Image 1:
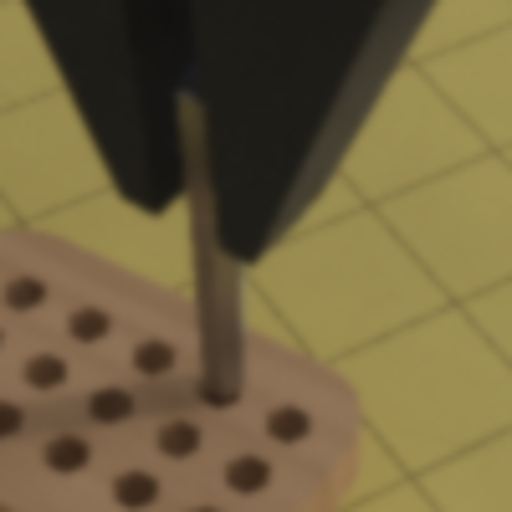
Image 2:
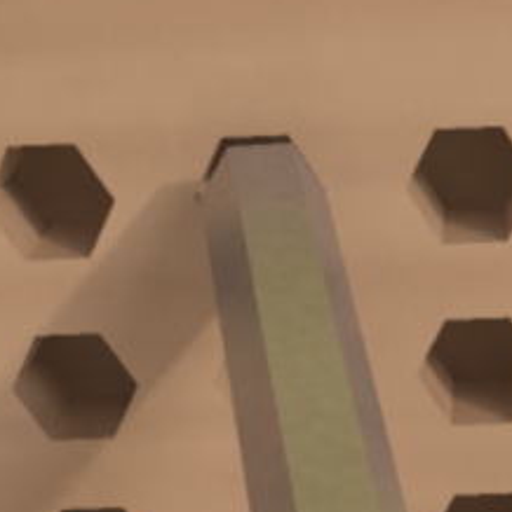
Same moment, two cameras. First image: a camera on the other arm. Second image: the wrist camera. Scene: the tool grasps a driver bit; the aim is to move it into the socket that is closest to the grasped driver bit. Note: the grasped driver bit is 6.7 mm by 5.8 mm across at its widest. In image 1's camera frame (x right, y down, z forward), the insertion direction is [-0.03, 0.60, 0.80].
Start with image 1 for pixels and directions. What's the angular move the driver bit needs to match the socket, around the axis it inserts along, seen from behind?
2.3 degrees counterclockwise

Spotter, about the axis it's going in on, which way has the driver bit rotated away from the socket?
Clockwise

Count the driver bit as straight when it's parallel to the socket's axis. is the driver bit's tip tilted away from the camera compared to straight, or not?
yes

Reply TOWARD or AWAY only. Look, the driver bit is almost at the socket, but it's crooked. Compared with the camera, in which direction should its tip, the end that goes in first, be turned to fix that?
TOWARD

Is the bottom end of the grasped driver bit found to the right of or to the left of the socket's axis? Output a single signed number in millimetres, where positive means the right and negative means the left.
1

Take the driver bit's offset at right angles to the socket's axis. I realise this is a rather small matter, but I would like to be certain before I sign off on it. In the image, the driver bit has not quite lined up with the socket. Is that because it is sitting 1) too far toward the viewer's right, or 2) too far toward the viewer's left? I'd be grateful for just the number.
1

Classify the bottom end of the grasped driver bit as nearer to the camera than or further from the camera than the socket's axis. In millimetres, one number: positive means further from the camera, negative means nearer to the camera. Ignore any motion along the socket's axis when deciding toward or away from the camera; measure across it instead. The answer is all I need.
0

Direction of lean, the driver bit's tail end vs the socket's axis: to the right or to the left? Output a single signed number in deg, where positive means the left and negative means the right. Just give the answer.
0.6
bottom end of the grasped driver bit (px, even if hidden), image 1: [224, 377]
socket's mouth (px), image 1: [219, 390]
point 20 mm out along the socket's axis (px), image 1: [216, 295]
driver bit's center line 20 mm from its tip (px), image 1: [221, 321]
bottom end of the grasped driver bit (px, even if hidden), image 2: [262, 191]
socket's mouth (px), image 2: [259, 194]
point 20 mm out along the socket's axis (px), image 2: [215, 298]
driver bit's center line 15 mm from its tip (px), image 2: [293, 342]
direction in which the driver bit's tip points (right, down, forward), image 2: [-0.18, -0.67, 0.72]
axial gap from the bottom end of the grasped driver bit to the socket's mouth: 2 mm
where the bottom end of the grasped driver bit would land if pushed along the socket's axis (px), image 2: [266, 180]
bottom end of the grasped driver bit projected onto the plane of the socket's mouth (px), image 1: [225, 388]

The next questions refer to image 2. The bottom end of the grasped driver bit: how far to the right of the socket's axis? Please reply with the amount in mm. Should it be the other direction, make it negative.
0
